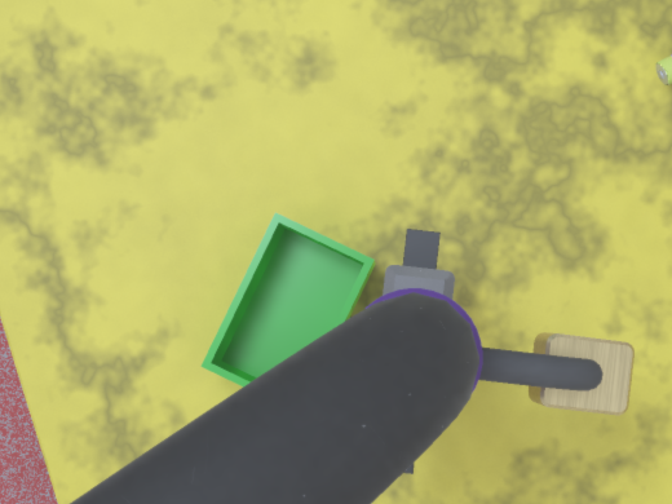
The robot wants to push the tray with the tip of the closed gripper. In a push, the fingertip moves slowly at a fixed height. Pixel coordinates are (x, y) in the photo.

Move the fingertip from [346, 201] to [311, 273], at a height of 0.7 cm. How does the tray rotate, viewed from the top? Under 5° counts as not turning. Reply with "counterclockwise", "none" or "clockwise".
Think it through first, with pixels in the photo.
In the photo, it goes mostly down.
The center of mass is at [291, 313].
The push's line passes through the center of mass.
Pushing down, through the center of mass, slides it with almost no turn.
Answer: none
